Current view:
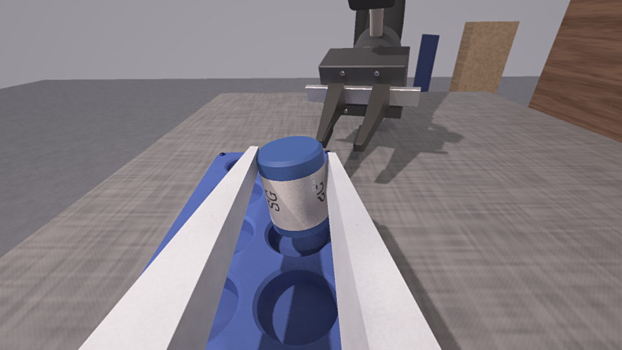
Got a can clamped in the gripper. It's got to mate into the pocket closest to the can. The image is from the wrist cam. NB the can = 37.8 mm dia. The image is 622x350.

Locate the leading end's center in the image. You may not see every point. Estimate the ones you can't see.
[302, 219]
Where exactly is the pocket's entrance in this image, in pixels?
[298, 231]
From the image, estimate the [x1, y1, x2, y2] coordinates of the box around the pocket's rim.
[267, 212, 329, 254]
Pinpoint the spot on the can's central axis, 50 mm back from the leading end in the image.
[288, 149]
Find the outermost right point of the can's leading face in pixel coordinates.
[328, 216]
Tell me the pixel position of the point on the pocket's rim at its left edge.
[267, 232]
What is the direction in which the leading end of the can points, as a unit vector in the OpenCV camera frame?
[0.14, 0.86, 0.49]
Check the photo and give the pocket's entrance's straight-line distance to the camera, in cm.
17.6 cm
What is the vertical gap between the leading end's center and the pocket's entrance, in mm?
6 mm
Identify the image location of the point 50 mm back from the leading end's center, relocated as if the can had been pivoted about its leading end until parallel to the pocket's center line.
[300, 149]
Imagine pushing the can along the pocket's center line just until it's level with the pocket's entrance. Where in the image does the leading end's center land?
[302, 227]
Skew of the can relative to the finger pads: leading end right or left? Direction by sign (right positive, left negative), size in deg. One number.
13
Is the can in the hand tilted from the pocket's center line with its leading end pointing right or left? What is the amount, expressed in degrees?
Right, 7°
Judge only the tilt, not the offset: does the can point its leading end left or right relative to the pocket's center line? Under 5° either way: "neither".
Right
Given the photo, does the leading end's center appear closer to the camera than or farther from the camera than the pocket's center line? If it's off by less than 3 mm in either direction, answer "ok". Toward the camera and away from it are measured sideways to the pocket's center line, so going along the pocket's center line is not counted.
Farther
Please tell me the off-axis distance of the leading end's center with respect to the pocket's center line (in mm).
5 mm
